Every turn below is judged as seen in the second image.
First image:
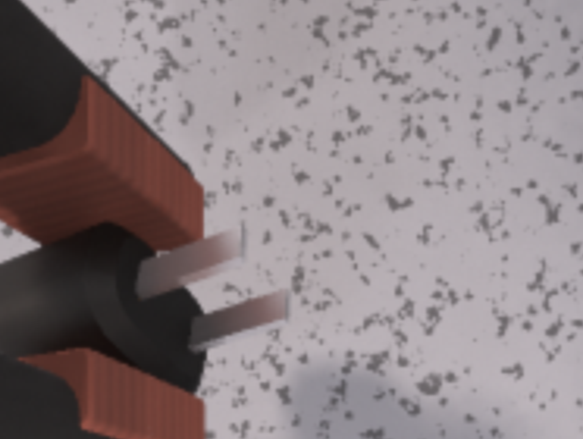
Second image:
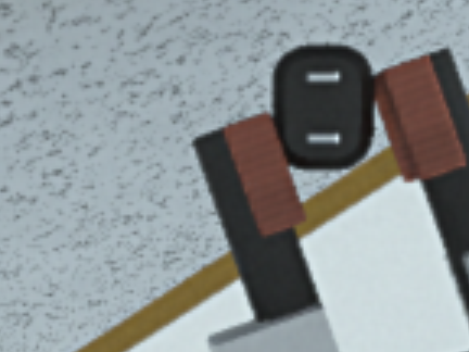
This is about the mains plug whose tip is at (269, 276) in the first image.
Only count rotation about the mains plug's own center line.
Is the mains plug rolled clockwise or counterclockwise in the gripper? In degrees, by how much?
19.4° clockwise

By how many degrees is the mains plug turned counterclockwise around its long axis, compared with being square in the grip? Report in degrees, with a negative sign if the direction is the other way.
-19.4
